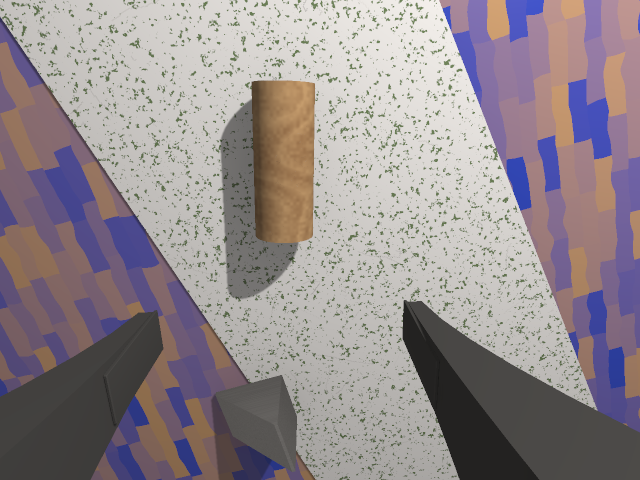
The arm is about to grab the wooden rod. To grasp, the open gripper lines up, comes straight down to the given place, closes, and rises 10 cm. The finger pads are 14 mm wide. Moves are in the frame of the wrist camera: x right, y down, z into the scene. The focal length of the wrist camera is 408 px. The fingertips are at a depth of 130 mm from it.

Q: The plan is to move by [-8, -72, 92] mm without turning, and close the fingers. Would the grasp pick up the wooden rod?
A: Yes.

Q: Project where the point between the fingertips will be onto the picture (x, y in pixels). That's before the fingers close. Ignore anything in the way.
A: [282, 157]

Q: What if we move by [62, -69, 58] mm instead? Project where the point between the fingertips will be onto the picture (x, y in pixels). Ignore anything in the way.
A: [429, 149]

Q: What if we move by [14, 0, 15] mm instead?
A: [326, 315]
